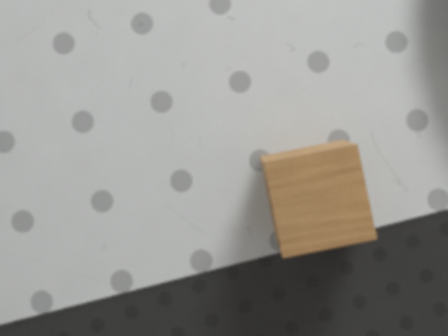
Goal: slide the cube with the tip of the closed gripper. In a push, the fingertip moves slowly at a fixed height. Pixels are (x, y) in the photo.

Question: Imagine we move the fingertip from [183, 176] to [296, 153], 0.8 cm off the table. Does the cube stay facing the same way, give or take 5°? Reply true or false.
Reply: false
